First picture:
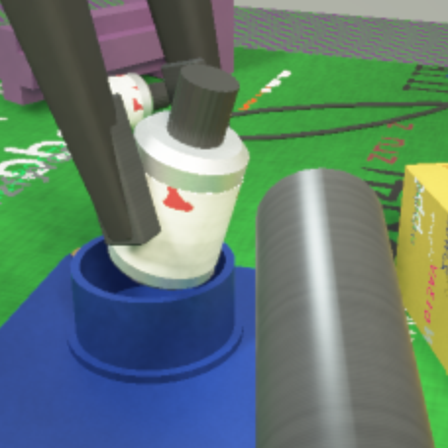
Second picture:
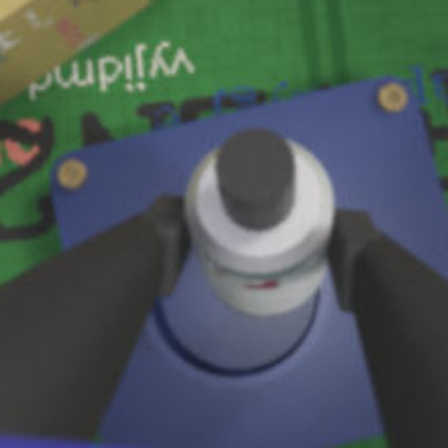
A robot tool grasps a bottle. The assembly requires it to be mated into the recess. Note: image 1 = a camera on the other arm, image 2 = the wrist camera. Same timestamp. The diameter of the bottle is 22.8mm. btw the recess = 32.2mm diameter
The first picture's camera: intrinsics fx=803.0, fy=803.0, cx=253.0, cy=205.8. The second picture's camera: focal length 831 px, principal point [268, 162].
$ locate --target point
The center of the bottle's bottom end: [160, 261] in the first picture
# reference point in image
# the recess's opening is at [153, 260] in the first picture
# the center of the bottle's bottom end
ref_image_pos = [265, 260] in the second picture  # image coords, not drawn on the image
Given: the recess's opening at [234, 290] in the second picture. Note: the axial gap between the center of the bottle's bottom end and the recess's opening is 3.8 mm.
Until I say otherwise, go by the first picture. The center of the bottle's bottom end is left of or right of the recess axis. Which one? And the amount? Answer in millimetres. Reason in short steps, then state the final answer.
Leading end at [160, 261], recess at [153, 260]
Gap along the axis ≈ 3.8 mm
Pushed straight in, it lands at [160, 277]
Its miss has a component of 6.8 px right
Scale that way ≈ 4.63 px/mm
Offset = 6.8 / 4.63 = 1.5 mm
Answer: Right, 1.5 mm
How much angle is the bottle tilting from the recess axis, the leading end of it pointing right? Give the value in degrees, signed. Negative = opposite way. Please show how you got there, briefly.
Leading end at [160, 261]
30 mm back along its center line: [193, 139]
If it were straight, that would be at [155, 126]
The difference has a component of 37.5 px right
At about 5.17 px/mm, that's 37.5 / 5.17 = 7.3 mm
Its rear end leans asin(7.3 / 30) = 14° that way, so its leading end points left
Answer: -14
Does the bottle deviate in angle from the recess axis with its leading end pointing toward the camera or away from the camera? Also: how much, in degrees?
Away, 9°
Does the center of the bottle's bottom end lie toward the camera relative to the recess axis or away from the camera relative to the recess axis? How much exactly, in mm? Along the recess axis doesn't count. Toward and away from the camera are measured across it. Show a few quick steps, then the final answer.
Leading end at [160, 261], recess at [153, 260]
Gap along the axis ≈ 3.8 mm
Pushed straight in, it lands at [160, 277]
Its miss has a component of 17.7 px toward the camera
Scale that way ≈ 2.22 px/mm
Offset = 17.7 / 2.22 = 8.0 mm
Answer: Toward, 8.0 mm
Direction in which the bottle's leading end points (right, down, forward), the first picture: [-0.27, 0.82, 0.50]
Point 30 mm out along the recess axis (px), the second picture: [222, 292]
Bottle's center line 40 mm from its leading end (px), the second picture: [256, 173]
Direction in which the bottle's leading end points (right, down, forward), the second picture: [0.03, 0.41, 0.91]
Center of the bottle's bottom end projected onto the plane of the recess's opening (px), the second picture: [265, 260]
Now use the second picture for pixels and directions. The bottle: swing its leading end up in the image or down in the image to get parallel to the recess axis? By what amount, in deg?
Up, 16°
